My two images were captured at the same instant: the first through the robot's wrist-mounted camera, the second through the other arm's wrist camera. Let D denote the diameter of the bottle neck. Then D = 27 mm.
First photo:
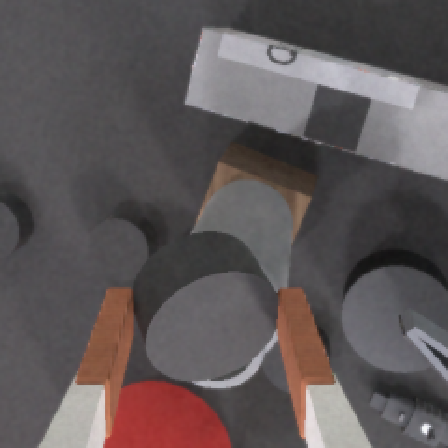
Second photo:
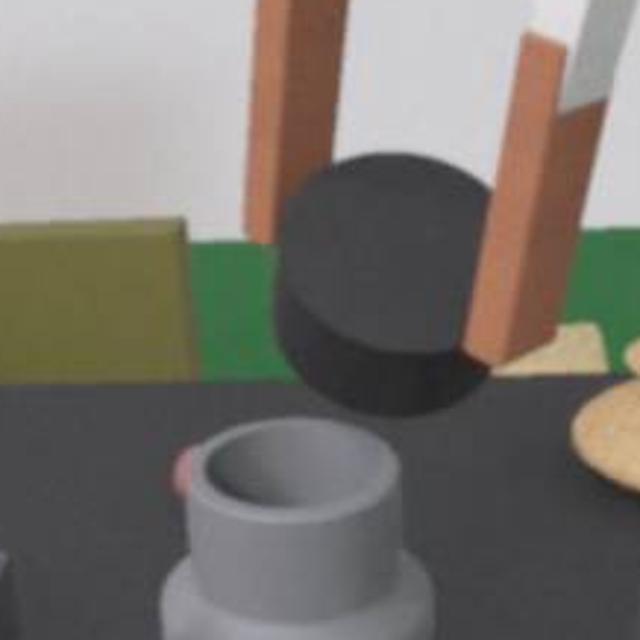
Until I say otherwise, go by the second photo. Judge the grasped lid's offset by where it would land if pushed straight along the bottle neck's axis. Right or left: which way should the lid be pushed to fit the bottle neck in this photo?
It should be pushed to the left.
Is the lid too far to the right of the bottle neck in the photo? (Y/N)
Y
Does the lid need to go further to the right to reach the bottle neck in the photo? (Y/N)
N
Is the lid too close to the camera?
No.
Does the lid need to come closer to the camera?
Yes.
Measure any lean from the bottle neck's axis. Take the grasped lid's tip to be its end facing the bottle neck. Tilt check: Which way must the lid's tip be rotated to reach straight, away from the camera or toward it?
The tip must be rotated 32° toward the camera.
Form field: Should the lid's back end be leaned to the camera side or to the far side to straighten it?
The back end should be leaned 32° to the far side.
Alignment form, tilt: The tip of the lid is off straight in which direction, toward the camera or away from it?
The tip is off straight by 32° away from the camera.
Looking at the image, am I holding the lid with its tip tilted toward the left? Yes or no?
Yes
